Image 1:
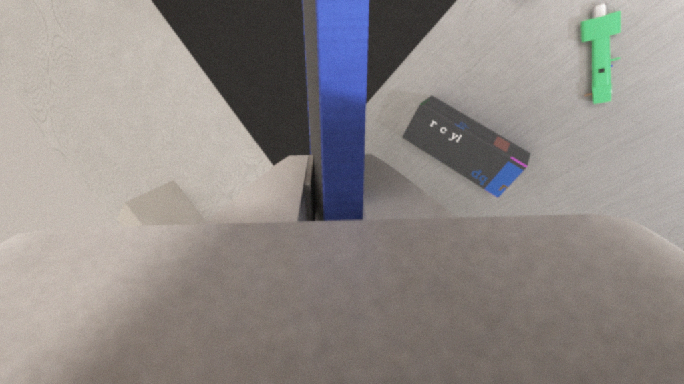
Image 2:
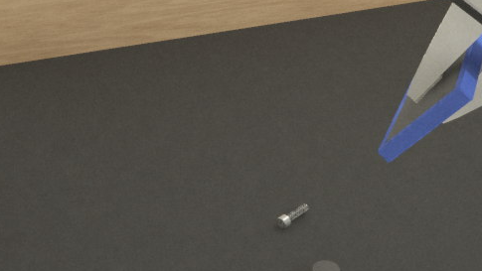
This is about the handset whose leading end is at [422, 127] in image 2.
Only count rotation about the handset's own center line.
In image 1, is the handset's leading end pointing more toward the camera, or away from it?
away
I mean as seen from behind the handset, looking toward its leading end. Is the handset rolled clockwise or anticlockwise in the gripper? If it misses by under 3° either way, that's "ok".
anticlockwise
